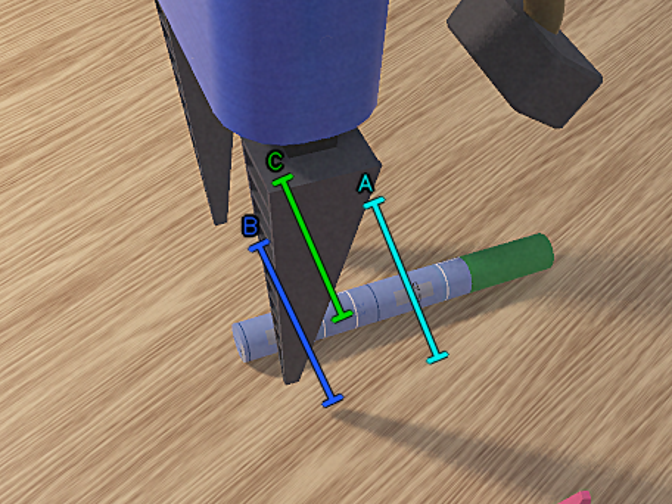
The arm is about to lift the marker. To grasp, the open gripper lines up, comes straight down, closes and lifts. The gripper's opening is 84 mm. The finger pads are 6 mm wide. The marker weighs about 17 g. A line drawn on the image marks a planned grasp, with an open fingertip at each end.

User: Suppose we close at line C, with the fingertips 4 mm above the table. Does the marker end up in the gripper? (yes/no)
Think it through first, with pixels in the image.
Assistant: Open fingertips: (282, 179) and (342, 316)
Way in: a finger hits the marker at (338, 301).
Answer: no
